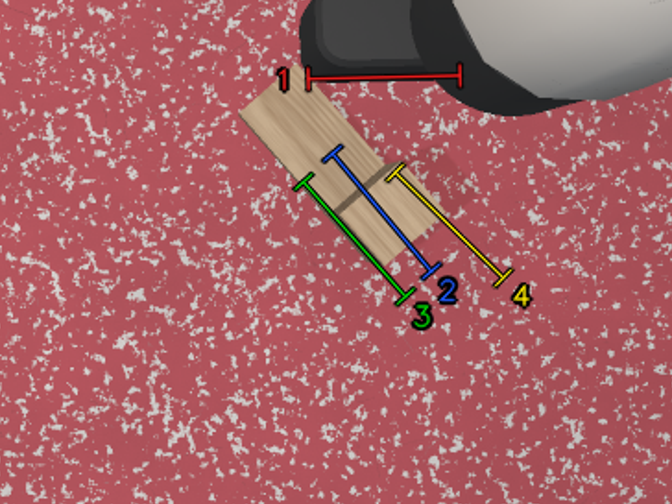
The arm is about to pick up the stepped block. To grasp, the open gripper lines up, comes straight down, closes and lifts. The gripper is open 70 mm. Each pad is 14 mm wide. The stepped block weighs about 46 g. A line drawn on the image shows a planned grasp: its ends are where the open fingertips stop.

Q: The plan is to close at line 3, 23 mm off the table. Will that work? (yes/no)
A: yes
